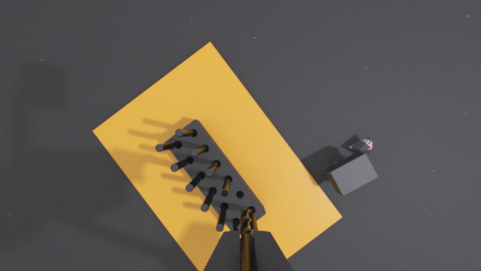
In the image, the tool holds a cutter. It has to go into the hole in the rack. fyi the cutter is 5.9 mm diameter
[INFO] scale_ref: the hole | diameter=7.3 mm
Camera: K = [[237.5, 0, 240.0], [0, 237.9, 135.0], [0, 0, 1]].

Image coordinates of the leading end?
(245, 210)

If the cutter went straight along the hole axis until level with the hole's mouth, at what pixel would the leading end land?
(243, 181)

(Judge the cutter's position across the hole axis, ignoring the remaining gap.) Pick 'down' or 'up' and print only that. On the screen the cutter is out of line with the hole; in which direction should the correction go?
down

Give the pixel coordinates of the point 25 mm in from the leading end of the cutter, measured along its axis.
(246, 227)

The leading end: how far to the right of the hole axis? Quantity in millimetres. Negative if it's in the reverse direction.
3.4

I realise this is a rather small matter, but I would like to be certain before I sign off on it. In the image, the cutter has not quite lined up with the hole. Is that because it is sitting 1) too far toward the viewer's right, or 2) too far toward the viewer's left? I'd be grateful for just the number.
1

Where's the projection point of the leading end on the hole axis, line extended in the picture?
(239, 231)

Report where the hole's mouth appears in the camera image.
(239, 194)

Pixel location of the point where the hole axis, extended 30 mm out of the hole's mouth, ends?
(239, 204)

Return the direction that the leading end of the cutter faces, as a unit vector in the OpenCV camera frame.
[0.00, 0.00, 1.00]

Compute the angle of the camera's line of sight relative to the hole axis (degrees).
14

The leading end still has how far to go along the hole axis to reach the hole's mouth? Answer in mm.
Hard to tell from nearly end-on: roughly 70 to 94 mm. A side view would help.
